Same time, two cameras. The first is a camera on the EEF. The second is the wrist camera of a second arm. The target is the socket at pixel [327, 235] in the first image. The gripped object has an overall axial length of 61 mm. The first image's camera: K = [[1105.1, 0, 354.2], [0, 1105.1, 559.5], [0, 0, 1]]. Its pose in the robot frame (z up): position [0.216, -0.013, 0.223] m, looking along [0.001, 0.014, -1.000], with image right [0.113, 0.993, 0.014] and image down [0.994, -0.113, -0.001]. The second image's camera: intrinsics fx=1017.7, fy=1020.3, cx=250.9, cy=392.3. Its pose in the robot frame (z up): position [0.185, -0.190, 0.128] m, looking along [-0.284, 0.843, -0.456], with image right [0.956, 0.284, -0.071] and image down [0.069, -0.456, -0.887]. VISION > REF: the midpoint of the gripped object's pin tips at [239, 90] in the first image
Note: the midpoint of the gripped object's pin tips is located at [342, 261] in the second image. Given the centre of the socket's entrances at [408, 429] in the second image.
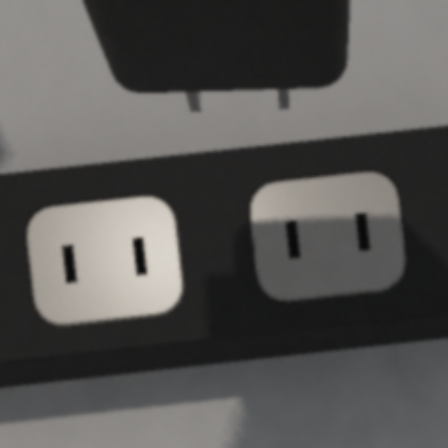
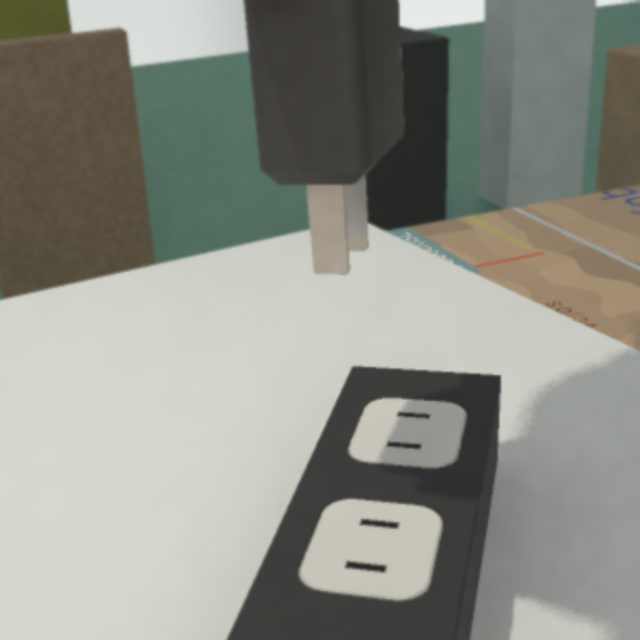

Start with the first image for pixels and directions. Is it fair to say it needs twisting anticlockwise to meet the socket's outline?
Yes
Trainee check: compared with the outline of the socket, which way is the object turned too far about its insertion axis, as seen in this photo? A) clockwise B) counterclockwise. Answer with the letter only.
A
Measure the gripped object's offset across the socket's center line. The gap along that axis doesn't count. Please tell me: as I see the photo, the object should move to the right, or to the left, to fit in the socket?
To the right
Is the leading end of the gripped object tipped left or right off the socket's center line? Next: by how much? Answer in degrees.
1° left
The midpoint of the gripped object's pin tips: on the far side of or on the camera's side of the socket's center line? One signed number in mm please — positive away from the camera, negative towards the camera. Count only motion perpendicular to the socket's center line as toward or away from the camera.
10.5
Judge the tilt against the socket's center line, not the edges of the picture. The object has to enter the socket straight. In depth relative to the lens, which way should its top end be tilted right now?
Toward the lens
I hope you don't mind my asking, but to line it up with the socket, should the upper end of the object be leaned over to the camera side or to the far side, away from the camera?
Camera side
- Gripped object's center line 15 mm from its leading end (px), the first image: [230, 37]
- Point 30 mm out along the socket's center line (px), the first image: [325, 178]
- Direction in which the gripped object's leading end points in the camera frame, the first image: [-0.03, 0.04, 1.00]
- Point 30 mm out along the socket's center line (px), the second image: [408, 293]
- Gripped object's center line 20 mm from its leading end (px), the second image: [334, 151]
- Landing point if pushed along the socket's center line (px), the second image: [348, 453]
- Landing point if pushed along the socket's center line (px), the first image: [259, 185]
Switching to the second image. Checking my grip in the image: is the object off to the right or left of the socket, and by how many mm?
Left, 12.3 mm
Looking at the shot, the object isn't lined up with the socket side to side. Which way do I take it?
Right
